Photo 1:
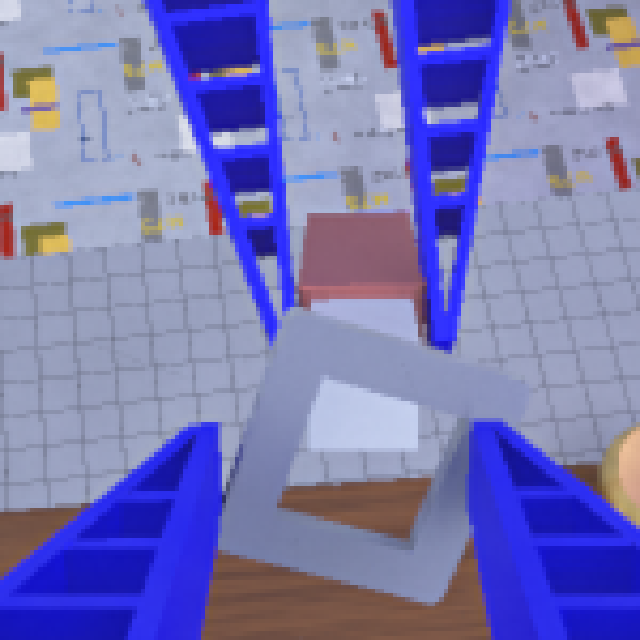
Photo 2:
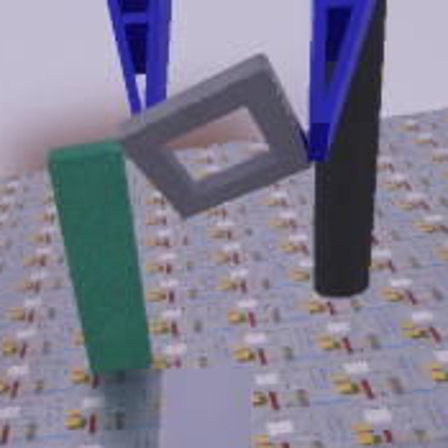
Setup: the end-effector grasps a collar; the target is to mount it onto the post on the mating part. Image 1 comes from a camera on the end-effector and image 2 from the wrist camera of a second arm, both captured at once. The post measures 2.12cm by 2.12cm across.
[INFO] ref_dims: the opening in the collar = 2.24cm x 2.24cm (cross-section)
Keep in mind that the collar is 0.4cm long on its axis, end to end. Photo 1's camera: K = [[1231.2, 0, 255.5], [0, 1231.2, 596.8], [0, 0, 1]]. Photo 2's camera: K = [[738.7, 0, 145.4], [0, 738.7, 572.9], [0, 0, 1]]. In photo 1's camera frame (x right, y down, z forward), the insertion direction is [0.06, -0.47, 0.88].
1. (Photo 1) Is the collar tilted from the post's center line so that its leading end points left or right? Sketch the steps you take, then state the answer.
Leading end at (364, 458)
10 mm back along its center line: (376, 484)
If it were straight, that would be at (366, 483)
The difference has a component of 10.3 px right
At about 7.05 px/mm, that's 10.3 / 7.05 = 1.5 mm
Its tail end leans asin(1.5 / 10) = 9° that way, so its leading end points left
Answer: Left
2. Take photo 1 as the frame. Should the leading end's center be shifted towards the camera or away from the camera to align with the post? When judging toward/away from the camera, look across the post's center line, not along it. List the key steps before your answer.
Photo 1: leading end at (364, 458), post at (363, 398)
Photo 2: leading end at (219, 154), post at (209, 383)
Let g be the gap along the axis, d the offset away from photo 1's camera, and s the offset to the right in photo 1
s ≈ -0.2 mm
In photo 1 it looks 8.8 mm out along the axis: 0.32 g + 0.95 d = 8.8
In photo 2 it looks 54.1 mm out along the axis: 0.94 g - 0.34 d - 0.01 s = 54.1
Solving: g = 54.3 mm, d = -9.0 mm
Answer: Away
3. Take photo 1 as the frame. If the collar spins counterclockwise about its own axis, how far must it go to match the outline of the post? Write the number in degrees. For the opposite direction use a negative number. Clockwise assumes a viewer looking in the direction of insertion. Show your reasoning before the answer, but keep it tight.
Across its leading end, its midline runs from (245, 425) to (478, 489)
Matched to the post, that would run from (240, 466) to (488, 449)
So it's rolled about 20° clockwise
Answer: 20
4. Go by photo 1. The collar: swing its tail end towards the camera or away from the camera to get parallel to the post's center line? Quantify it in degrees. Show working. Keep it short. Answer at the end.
Leading end at (364, 458)
10 mm back along its center line: (376, 484)
If it were straight, that would be at (366, 483)
The difference has a component of 1.7 px away from the camera
At about 6.51 px/mm, that's 1.7 / 6.51 = 0.3 mm
Its tail end leans asin(0.3 / 10) = 2° that way, so its leading end points towards the camera
Answer: 2° towards
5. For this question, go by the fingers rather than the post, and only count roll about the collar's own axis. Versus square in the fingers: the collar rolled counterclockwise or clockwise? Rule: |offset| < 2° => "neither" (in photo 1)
Clockwise
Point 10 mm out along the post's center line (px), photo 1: (364, 415)
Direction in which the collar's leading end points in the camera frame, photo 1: [-0.09, -0.48, 0.87]
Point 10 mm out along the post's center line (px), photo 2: (211, 344)
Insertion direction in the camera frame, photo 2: [-0.05, 0.99, -0.09]
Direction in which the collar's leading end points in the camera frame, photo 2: [0.09, 0.99, -0.13]
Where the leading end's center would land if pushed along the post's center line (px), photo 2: (210, 369)
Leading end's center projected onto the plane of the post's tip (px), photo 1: (360, 352)
